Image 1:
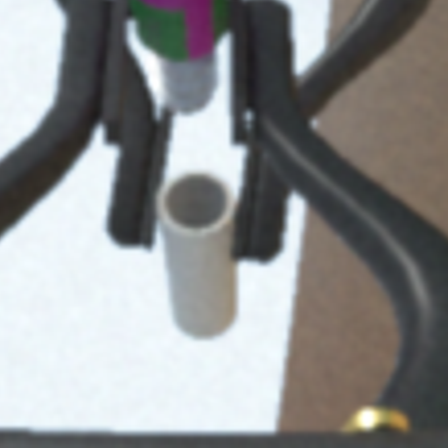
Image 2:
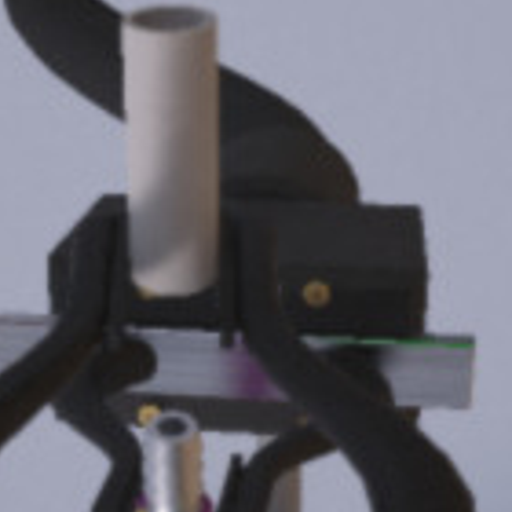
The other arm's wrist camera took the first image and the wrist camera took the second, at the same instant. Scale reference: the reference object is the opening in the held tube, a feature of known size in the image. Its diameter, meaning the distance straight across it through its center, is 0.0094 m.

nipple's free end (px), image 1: [187, 92]
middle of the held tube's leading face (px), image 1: [196, 201]
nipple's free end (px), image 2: [172, 427]
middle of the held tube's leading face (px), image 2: [174, 273]
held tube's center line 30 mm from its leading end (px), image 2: [170, 60]
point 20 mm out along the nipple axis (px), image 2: [169, 310]
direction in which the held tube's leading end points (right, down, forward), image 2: [0.01, 0.88, 0.47]
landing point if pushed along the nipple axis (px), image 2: [177, 411]
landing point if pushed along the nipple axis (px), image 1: [188, 115]
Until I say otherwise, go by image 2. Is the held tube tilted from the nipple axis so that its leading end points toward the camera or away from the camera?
toward
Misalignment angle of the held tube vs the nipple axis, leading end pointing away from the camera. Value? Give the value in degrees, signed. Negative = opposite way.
-3
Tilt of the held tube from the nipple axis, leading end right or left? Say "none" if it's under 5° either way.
none
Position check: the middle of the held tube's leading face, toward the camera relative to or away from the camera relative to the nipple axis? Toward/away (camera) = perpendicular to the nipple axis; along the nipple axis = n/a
away
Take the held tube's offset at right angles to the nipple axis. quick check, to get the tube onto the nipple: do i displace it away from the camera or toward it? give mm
toward the camera, 3.4 mm
